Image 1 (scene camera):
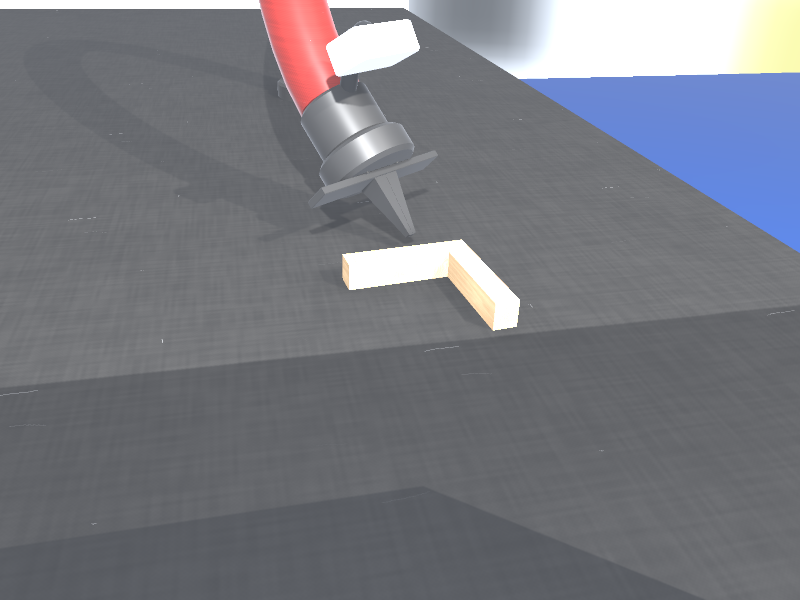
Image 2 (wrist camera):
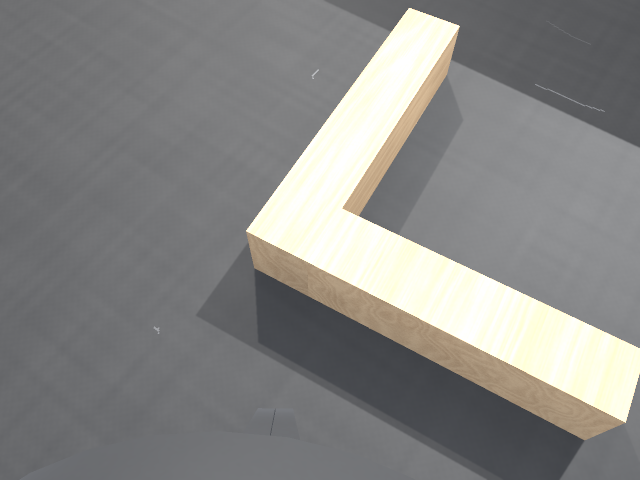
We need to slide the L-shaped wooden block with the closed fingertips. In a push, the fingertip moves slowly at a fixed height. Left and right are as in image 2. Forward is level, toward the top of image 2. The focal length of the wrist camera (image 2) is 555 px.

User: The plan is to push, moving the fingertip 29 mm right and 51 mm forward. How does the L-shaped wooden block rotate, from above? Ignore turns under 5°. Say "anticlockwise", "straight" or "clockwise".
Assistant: straight
